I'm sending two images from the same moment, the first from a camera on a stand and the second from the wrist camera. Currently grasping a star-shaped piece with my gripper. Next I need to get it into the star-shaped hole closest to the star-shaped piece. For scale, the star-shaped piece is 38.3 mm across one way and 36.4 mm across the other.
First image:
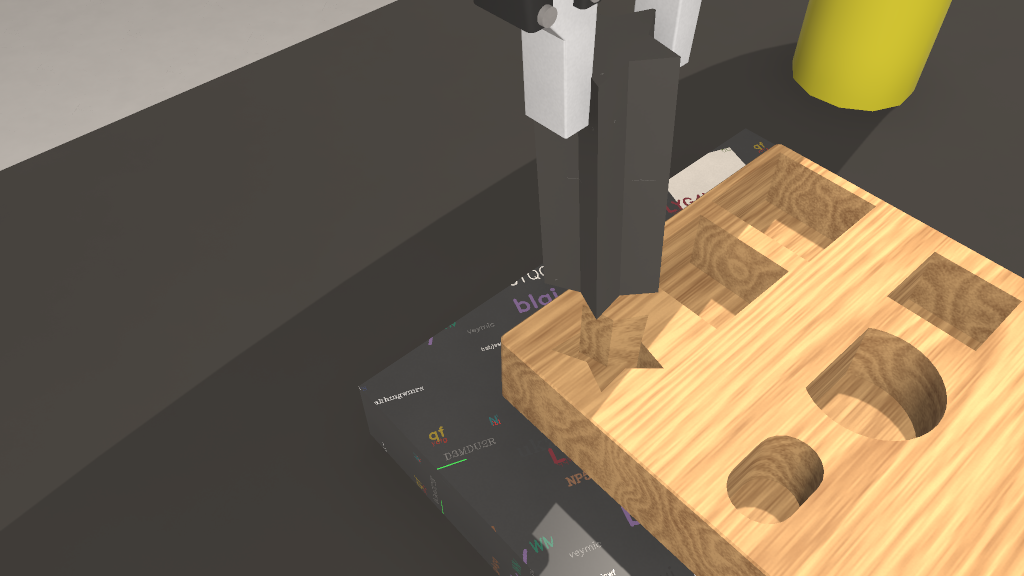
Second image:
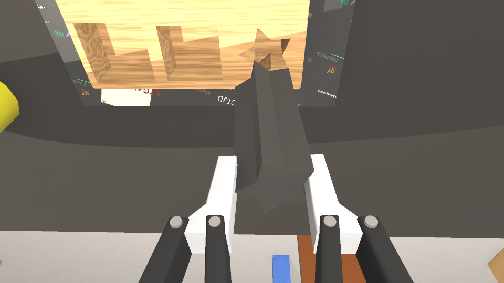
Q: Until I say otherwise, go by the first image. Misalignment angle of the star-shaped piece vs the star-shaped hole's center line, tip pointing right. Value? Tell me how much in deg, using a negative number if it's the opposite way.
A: 4
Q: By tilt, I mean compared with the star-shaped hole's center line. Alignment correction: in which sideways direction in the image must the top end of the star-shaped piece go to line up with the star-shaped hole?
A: Right
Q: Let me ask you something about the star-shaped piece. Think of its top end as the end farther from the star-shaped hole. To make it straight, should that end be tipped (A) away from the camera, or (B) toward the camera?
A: A
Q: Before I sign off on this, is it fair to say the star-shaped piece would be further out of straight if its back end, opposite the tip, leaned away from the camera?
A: No
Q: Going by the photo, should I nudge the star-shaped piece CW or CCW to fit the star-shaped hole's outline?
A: Nudge it 2° CW.
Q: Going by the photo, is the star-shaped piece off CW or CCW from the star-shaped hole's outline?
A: It's off 2° CCW.
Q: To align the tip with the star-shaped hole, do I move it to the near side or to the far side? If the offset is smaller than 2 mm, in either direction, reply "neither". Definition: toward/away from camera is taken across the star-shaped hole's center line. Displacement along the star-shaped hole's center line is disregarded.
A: near side
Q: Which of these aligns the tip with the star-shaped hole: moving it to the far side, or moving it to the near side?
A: near side
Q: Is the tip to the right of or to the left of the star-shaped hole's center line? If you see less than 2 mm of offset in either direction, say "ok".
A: left
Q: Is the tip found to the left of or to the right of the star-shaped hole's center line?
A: left
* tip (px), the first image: (602, 274)
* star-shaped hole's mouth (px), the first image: (609, 344)
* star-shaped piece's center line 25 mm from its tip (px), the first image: (603, 221)
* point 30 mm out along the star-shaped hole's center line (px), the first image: (617, 289)
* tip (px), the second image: (264, 85)
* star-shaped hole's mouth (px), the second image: (266, 55)
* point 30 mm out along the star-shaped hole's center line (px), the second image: (266, 74)
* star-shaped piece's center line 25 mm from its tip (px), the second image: (266, 106)
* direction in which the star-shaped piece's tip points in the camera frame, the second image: [-0.03, -0.68, 0.74]
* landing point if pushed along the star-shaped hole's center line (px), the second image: (264, 64)
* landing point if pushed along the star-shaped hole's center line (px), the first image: (596, 329)
